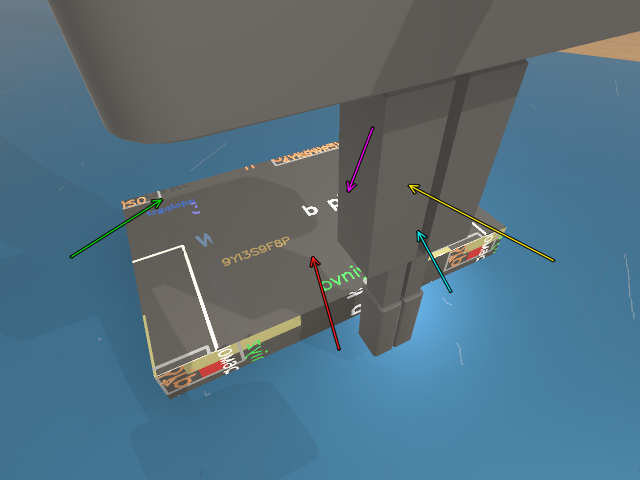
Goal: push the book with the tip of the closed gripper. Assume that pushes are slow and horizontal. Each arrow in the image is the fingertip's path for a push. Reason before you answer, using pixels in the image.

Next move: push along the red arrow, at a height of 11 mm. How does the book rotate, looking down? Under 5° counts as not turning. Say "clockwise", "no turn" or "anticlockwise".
Center of mass: (304, 226)
Path: (339, 349) to (312, 257)
The line of the push goes through the center of mass.
That leaves almost no lever to turn it.
Answer: no turn
